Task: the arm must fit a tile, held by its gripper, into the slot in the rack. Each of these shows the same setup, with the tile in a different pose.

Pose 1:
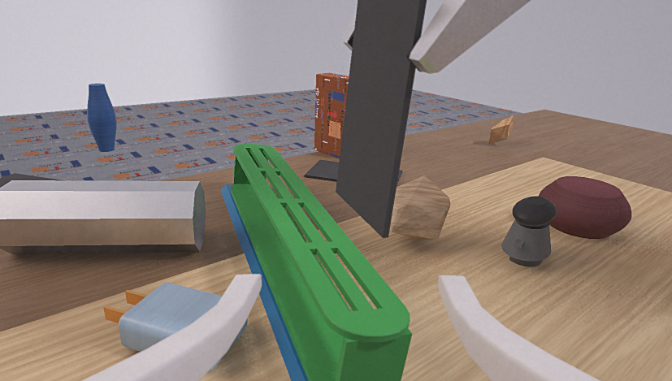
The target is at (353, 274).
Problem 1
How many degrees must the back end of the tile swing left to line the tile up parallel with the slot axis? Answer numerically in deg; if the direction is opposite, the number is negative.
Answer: -2

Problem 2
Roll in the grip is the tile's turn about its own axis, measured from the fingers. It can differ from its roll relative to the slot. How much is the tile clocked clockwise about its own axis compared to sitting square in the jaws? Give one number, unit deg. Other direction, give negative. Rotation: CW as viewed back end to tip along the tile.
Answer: 0

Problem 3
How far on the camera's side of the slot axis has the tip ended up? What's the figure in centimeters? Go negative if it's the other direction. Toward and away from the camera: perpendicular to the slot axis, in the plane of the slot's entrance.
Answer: 0.12

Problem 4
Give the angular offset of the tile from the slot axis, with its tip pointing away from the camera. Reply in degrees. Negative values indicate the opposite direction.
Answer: 0

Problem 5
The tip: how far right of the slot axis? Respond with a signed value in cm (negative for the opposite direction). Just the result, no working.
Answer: -0.22

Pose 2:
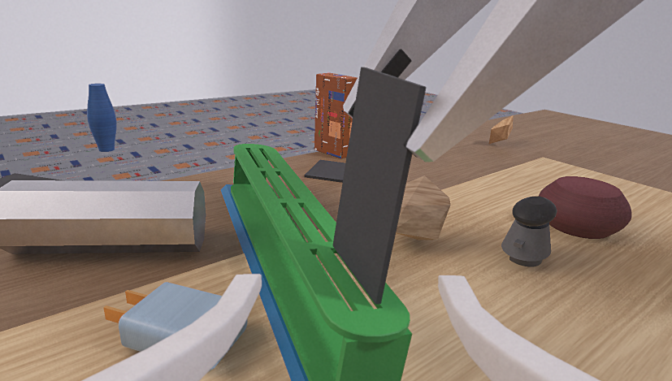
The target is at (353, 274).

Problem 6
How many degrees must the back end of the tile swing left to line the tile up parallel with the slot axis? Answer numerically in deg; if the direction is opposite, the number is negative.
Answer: 0

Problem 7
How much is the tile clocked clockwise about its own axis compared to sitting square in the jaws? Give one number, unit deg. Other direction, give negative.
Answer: 0

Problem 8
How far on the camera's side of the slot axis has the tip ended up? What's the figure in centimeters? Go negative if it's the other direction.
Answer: 0.00

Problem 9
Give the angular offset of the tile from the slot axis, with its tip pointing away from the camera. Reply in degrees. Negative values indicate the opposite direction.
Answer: 0

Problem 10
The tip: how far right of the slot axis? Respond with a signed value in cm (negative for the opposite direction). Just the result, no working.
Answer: 0.00

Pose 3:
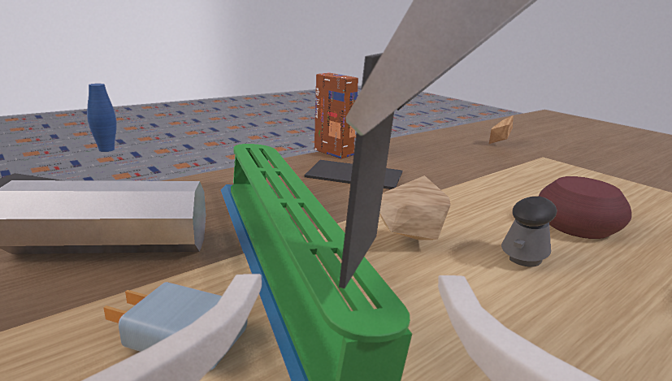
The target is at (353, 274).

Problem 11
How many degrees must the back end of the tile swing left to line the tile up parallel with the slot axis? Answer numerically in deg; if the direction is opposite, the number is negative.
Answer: -3

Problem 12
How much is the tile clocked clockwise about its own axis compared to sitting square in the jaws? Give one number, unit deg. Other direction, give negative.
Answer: 0

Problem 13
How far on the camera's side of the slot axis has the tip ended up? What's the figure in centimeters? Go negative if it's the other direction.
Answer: 0.25

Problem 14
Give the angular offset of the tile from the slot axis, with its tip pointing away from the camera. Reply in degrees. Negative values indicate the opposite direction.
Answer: 2

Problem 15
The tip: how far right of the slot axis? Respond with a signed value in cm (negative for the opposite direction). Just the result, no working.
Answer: 0.12

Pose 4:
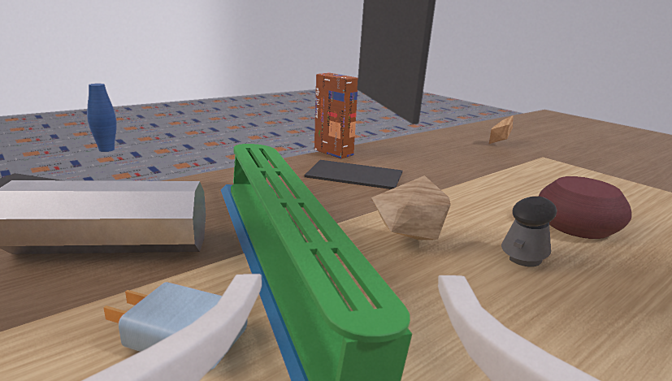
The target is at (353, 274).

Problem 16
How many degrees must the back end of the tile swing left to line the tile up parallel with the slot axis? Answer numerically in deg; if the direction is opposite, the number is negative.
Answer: -4

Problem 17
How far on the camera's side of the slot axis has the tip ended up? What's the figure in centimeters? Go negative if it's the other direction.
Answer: 0.00

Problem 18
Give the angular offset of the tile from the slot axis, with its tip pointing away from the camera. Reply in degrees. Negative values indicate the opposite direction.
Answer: 7

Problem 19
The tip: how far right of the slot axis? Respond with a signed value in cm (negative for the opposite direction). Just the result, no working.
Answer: 0.00

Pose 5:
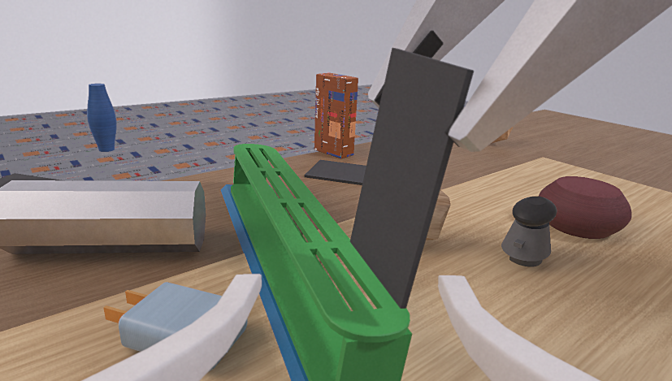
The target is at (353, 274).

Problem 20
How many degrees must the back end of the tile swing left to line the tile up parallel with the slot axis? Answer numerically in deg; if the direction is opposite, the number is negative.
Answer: 2

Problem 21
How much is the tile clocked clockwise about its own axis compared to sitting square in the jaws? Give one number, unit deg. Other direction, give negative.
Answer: 0

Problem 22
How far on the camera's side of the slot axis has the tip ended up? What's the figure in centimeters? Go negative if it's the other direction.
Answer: 1.13

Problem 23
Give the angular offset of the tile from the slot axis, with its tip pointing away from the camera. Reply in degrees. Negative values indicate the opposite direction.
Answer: 1

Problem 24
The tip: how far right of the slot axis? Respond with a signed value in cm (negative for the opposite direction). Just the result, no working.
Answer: 0.77

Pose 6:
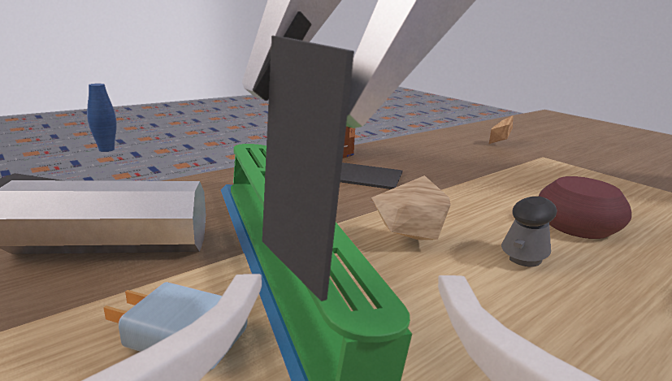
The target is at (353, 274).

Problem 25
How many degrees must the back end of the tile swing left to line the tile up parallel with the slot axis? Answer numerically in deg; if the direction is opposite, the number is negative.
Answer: -2

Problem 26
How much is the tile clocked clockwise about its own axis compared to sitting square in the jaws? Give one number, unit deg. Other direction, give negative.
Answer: 11

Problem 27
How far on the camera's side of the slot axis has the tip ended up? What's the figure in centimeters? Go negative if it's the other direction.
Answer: 1.74

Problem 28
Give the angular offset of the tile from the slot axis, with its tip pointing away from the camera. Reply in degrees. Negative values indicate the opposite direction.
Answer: 1

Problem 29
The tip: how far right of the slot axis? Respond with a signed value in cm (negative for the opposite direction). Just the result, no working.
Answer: -2.38

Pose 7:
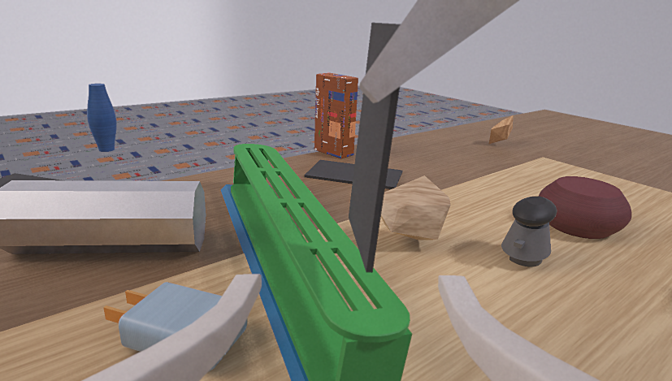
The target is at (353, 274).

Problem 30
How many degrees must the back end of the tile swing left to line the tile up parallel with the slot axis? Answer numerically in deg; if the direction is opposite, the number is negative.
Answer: -2

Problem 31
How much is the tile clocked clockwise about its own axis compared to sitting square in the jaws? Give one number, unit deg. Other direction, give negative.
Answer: -18

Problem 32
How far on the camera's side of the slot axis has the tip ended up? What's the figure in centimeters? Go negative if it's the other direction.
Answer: 0.58

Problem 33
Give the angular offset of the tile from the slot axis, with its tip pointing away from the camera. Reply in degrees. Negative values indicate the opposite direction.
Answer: 1

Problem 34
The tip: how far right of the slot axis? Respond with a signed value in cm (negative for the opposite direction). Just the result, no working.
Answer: -0.03
